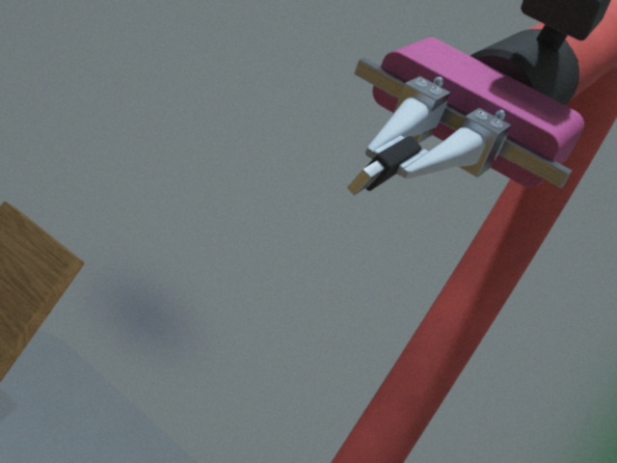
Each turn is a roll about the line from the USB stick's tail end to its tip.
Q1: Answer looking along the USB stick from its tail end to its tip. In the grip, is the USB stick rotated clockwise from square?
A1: No
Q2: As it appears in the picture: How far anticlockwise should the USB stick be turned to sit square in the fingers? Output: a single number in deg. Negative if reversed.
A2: 19
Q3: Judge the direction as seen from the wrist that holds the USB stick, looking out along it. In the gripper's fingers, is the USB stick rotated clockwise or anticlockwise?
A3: Anticlockwise
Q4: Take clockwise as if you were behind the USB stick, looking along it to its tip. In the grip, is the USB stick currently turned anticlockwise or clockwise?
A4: Anticlockwise
